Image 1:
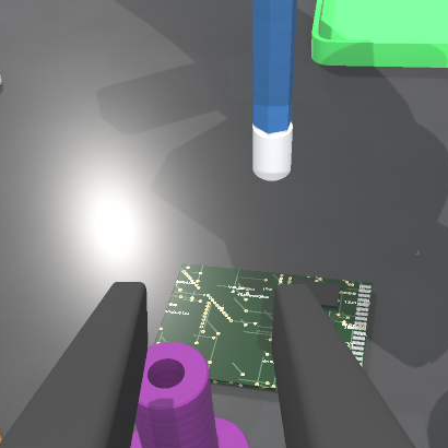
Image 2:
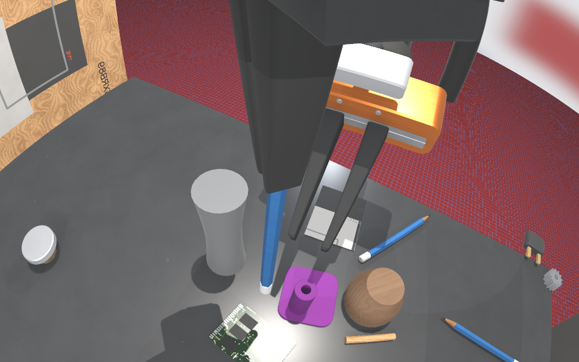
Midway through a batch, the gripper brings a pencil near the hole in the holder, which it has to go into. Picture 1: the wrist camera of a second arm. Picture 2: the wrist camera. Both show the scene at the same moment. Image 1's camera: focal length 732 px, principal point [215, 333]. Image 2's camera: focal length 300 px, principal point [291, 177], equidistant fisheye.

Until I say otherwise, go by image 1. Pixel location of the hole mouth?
[166, 373]
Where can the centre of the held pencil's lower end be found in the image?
[271, 172]
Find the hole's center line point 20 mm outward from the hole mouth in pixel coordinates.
[154, 313]
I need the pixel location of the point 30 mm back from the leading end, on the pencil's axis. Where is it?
[274, 39]
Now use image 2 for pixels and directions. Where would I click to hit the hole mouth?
[306, 289]
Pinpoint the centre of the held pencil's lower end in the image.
[265, 289]
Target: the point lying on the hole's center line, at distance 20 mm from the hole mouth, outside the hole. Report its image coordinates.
[310, 280]
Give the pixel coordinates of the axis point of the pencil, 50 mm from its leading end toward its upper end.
[269, 253]
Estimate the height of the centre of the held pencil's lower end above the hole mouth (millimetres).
32.8 mm
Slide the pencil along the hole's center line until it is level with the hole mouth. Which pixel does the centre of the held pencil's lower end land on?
[263, 304]
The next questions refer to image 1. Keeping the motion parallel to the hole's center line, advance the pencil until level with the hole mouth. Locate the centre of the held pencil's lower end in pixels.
[273, 280]
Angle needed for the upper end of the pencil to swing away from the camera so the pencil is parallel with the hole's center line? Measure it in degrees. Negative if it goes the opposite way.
+2
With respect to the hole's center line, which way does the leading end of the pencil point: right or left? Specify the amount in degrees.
left, 1°
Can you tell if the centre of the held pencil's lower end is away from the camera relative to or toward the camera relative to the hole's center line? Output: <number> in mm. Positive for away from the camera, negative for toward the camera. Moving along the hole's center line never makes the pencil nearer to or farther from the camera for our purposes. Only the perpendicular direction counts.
+25.6
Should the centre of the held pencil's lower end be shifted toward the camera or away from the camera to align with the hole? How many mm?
toward, 25.6 mm
